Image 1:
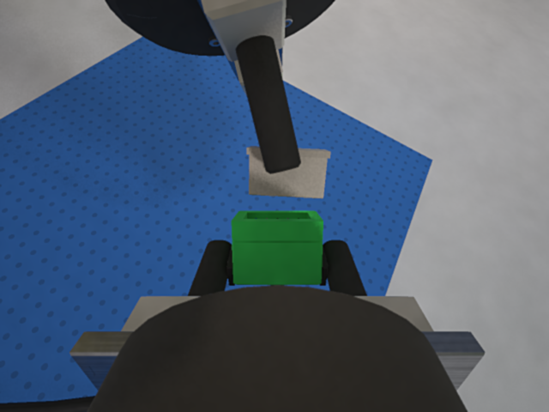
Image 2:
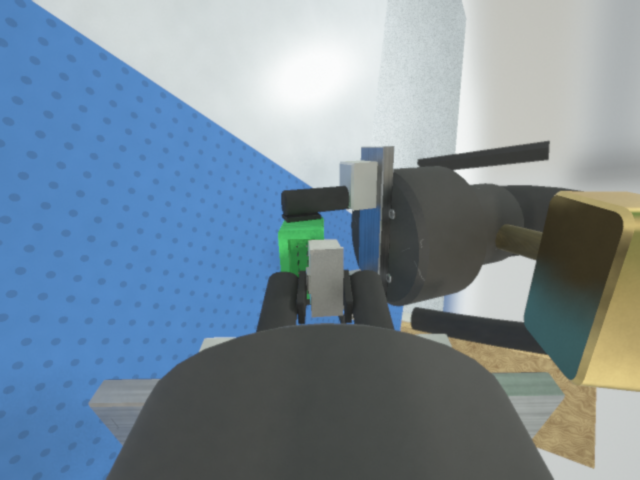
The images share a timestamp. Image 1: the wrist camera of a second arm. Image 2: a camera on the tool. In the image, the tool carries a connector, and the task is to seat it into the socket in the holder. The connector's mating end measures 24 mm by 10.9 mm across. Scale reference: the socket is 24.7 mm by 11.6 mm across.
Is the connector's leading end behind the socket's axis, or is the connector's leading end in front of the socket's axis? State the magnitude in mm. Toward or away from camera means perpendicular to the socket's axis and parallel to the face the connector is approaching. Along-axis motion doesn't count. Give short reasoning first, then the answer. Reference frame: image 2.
Image 2: leading end at (322, 268), socket at (302, 265)
Image 1: leading end at (285, 193), socket at (277, 215)
Let g be the gap along the axis, d the offset away from image 2's camera, and s the offset to the right in image 2
s ≈ 8.4 mm
In image 2 it looks -0.2 mm out along the axis: 0.4 g + 0.91 d - 0.08 s = -0.2
In image 1 it looks 7.7 mm out along the axis: 0.98 g + 0.02 d - 0.21 s = 7.7
Solving: g = 9.7 mm, d = -3.8 mm
=> In front, 3.8 mm

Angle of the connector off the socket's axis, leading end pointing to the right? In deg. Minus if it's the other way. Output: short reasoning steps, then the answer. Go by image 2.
Leading end at (322, 268)
10 mm back along its center line: (325, 278)
If it were straight, that would be at (322, 279)
The difference has a component of 2.8 px to the right
At about 2.73 px/mm, that's 2.8 / 2.73 = 1.0 mm
Its back end leans asin(1.0 / 10) = 6° that way, so its leading end points to the left
=> -6

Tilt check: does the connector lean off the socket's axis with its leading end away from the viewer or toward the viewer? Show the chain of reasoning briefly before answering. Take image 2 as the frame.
Leading end at (322, 268)
10 mm back along its center line: (325, 278)
If it were straight, that would be at (322, 279)
The difference has a component of 1.4 px toward the viewer
At about 2.48 px/mm, that's 1.4 / 2.48 = 0.6 mm
Its back end leans asin(0.6 / 10) = 3° that way, so its leading end points away from the viewer
=> Away

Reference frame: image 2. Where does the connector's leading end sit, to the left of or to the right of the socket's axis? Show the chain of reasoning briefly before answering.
Leading end at (322, 268), socket at (302, 265)
Gap along the axis ≈ 9.8 mm
Pushed straight in, it lands at (322, 259)
Its miss has a component of 19.4 px to the right
Scale that way ≈ 2.31 px/mm
Offset = 19.4 / 2.31 = 8.4 mm
=> Right
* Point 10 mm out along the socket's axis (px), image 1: (277, 189)
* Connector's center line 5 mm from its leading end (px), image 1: (286, 178)
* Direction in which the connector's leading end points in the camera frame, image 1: [-0.05, 0.96, 0.29]
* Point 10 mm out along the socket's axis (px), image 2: (301, 275)
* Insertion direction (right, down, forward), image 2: [0.00, -0.32, 0.95]
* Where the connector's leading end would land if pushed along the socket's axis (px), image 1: (285, 221)

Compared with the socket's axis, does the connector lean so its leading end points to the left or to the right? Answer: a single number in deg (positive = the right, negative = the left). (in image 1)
-3

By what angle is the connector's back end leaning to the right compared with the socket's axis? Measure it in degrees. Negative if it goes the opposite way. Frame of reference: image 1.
3
